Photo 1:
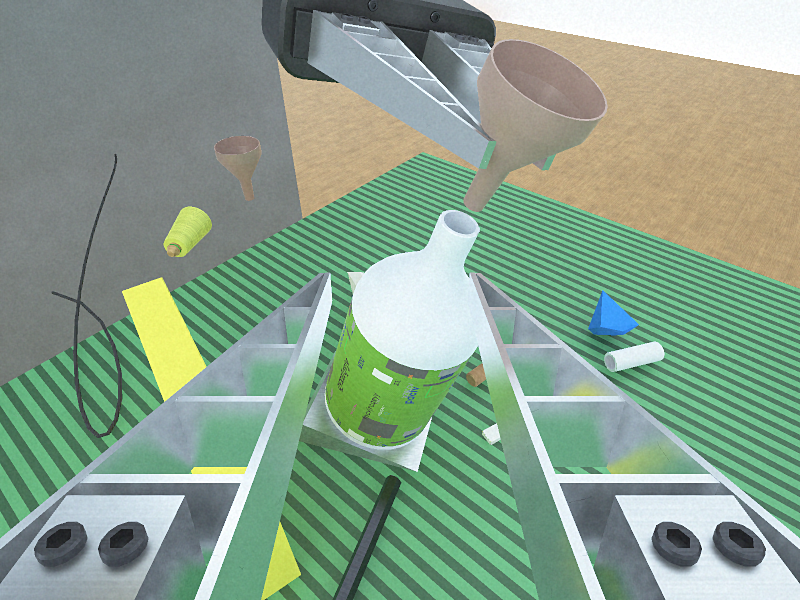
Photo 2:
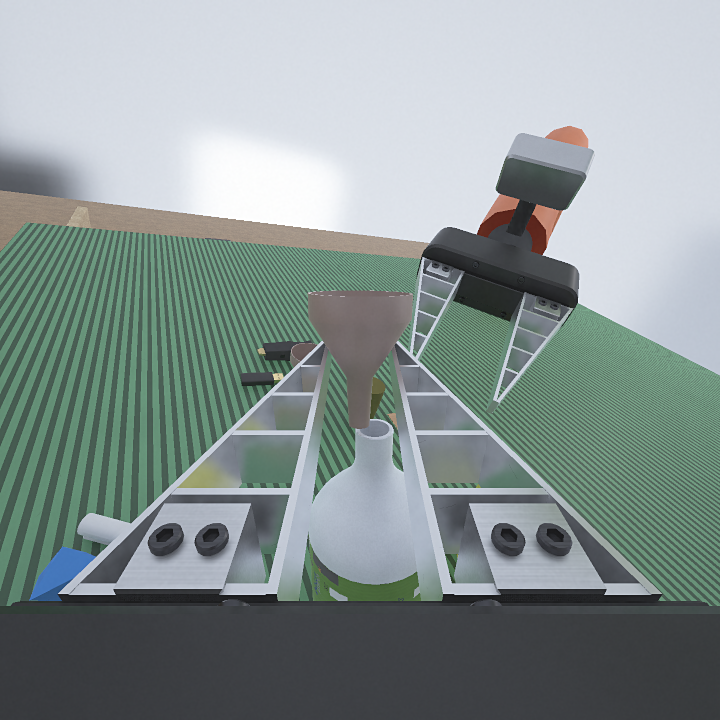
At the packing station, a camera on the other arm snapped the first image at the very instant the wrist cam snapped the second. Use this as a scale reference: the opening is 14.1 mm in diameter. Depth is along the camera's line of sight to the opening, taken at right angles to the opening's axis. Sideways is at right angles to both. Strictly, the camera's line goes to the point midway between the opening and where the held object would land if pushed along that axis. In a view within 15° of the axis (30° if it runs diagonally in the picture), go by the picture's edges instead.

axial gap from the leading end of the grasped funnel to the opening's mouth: 5.5 mm

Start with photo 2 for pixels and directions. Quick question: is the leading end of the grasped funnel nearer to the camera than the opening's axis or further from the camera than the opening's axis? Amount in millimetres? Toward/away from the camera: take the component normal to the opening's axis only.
5.6 mm nearer

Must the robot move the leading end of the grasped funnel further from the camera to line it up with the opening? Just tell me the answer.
yes
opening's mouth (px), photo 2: [374, 428]
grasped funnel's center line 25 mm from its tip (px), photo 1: [502, 156]
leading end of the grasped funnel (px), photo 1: [473, 203]
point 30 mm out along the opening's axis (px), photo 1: [489, 159]

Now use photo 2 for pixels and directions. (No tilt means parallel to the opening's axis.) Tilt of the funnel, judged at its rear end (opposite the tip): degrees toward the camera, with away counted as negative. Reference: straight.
-8°
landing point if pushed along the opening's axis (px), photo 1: [468, 214]
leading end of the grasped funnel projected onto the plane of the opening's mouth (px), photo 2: [359, 434]
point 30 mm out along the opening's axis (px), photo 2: [375, 369]
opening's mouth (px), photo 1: [459, 222]
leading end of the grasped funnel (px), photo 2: [359, 424]
